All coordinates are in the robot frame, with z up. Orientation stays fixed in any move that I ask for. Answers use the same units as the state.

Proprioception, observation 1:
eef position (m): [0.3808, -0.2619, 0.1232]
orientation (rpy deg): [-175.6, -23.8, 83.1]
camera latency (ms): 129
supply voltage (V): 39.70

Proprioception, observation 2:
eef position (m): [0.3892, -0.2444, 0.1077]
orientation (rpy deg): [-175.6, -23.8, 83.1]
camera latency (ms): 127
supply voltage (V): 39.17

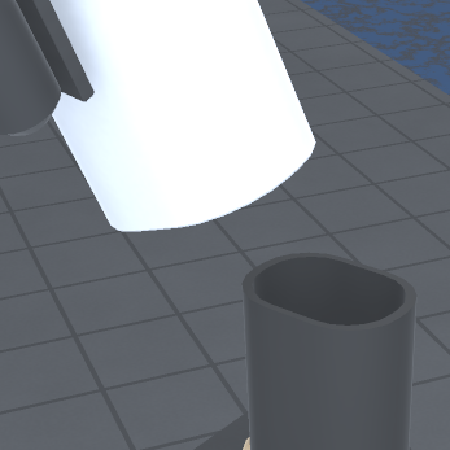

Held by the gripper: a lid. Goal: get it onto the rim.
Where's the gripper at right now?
[0.3892, -0.2444, 0.1077]
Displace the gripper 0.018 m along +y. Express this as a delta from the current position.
[0.0000, 0.0180, 0.0000]
